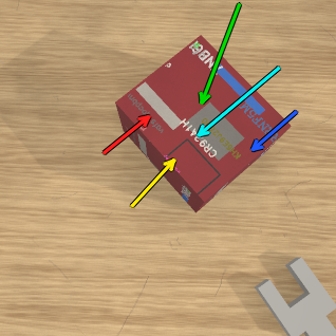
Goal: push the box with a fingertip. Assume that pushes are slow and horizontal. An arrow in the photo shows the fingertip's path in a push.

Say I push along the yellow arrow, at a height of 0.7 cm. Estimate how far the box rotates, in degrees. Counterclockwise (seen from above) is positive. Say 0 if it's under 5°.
0
